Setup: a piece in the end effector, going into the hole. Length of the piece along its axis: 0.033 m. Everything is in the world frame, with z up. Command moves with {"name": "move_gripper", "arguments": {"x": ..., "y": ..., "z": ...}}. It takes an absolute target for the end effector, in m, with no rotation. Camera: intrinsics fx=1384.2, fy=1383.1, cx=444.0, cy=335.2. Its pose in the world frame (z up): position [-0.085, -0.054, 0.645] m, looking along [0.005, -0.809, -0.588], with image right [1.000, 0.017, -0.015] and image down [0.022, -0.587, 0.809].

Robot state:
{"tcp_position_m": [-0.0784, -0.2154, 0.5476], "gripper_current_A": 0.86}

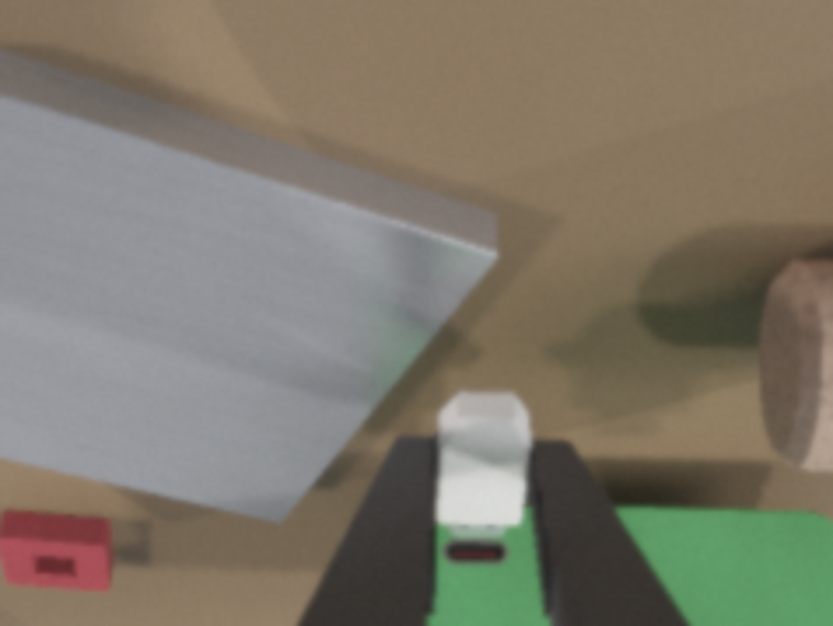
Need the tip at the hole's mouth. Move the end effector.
{"name": "move_gripper", "arguments": {"x": -0.0784, "y": -0.2224, "z": 0.5476}}
